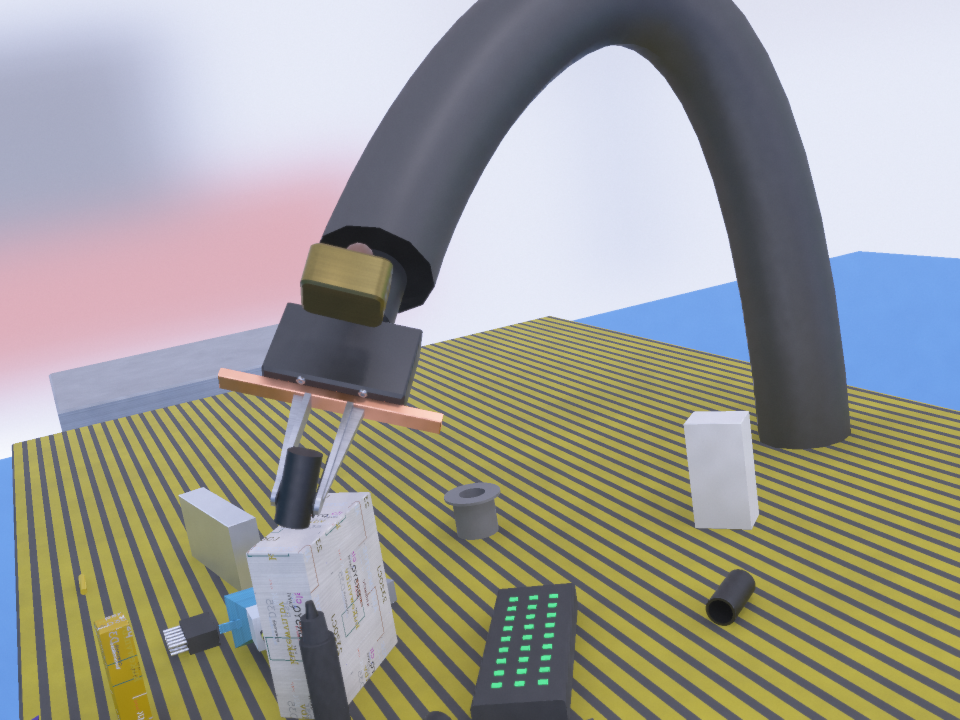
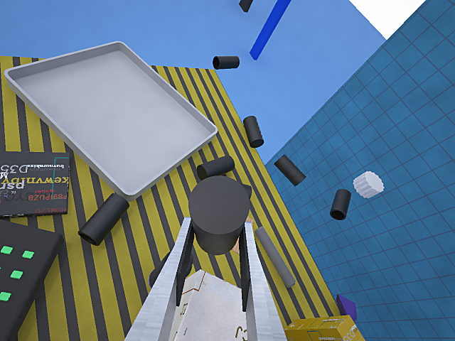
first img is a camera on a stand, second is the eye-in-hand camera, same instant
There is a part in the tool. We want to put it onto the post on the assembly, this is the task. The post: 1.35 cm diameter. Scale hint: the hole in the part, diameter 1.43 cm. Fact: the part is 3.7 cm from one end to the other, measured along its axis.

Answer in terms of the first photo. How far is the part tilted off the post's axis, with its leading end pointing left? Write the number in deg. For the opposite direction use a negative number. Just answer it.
+21

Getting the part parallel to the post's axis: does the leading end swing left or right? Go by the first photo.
Right
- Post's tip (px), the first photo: (309, 601)
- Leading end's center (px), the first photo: (291, 523)
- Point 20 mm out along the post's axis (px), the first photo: (301, 565)
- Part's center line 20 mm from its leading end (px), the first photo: (298, 485)
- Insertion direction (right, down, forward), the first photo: [0.15, 0.96, 0.22]
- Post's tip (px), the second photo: (187, 255)
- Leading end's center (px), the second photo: (216, 233)
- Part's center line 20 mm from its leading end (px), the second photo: (217, 219)
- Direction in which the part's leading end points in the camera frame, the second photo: [-0.03, 0.46, 0.89]
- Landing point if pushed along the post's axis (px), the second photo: (188, 257)
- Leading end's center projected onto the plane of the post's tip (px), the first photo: (307, 601)
